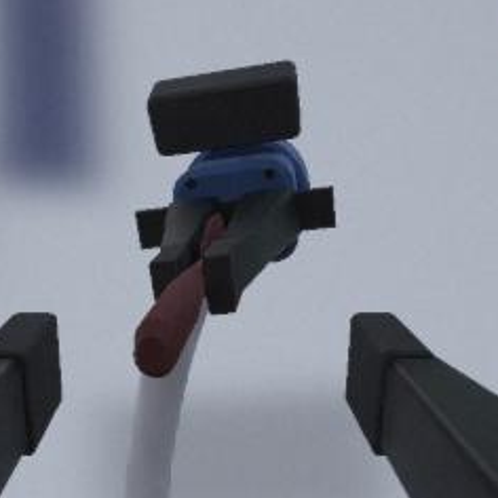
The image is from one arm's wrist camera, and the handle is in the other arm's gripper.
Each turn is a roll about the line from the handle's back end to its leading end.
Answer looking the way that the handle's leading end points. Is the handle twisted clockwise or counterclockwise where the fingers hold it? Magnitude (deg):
Counterclockwise, 13°
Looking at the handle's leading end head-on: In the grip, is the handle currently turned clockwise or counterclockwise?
Clockwise
